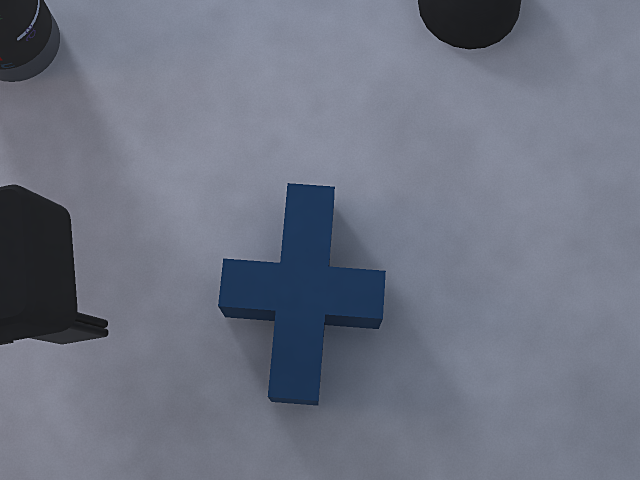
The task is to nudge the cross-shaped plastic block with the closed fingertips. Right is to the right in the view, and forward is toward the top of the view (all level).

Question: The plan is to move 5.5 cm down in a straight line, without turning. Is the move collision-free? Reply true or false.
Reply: false
